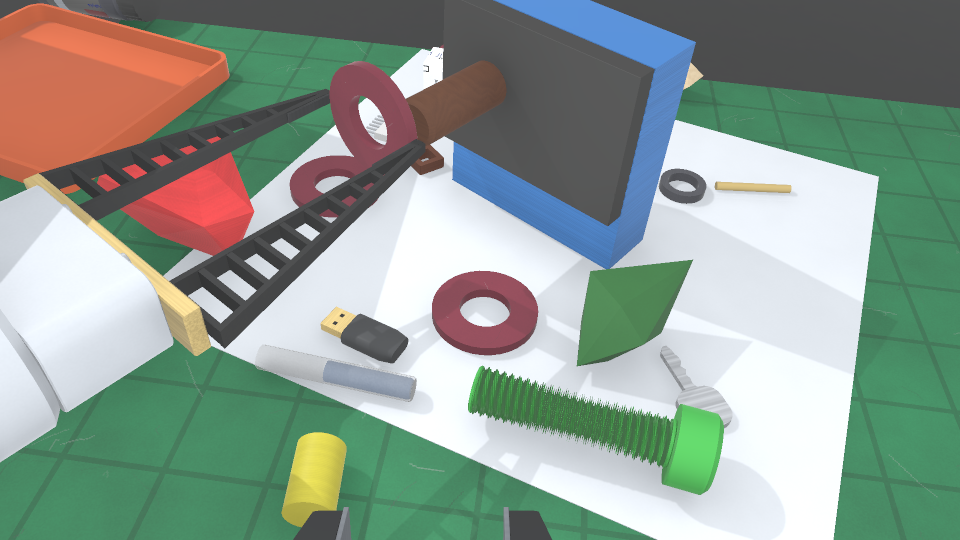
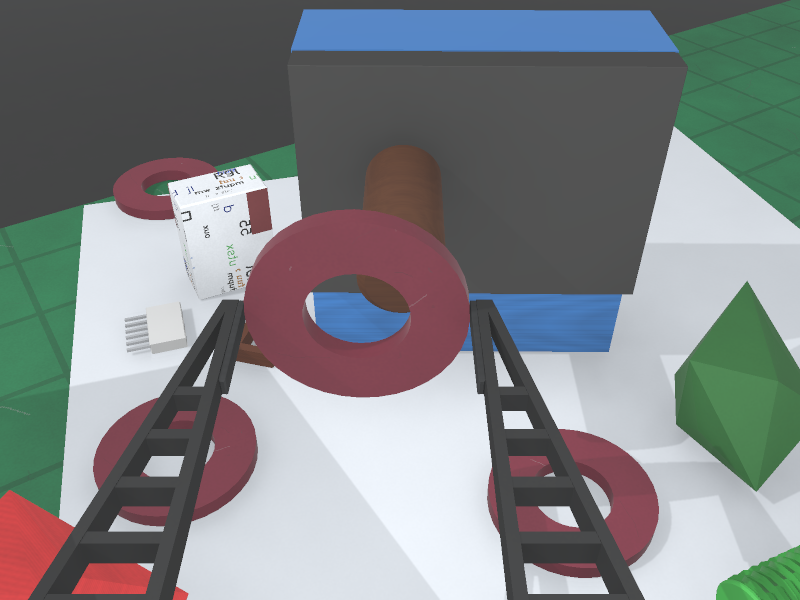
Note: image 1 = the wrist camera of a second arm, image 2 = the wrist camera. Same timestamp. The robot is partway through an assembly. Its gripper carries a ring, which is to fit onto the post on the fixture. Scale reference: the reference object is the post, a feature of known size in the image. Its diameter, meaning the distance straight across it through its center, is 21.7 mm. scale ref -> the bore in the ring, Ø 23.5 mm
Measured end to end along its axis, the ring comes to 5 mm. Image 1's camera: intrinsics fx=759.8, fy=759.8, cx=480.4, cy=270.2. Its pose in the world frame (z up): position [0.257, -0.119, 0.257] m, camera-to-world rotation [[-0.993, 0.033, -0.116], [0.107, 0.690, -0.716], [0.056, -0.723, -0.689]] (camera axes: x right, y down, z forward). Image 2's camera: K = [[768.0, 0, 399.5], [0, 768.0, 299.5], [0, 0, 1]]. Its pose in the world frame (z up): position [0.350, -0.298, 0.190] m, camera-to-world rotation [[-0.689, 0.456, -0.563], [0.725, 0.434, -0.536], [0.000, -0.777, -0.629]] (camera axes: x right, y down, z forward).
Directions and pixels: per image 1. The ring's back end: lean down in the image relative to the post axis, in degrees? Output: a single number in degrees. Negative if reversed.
-1
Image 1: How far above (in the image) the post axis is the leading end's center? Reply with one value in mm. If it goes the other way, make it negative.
9.1
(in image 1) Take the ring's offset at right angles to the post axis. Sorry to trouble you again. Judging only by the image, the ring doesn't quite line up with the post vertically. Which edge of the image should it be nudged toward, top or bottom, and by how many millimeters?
Bottom, 9.1 mm
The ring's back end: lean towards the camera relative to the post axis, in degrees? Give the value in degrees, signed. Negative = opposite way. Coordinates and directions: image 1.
-1
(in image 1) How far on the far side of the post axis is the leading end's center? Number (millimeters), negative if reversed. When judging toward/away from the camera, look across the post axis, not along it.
4.6
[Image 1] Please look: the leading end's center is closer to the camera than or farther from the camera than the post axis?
farther
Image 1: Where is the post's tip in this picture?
[413, 124]
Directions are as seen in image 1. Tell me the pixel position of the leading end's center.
[377, 118]
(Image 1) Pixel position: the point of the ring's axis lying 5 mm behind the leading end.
[368, 122]
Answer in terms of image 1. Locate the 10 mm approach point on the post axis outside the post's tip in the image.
[397, 133]
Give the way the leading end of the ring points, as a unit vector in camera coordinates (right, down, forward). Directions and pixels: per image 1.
[0.67, -0.47, 0.57]
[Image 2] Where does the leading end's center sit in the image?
[358, 303]
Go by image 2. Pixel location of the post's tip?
[401, 283]
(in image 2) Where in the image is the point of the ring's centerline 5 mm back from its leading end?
[356, 317]
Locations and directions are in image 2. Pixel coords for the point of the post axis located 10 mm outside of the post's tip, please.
[401, 310]
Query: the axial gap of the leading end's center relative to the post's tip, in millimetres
12.2
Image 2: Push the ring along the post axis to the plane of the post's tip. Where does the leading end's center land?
[361, 270]
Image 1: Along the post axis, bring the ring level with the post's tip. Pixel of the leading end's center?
[398, 107]
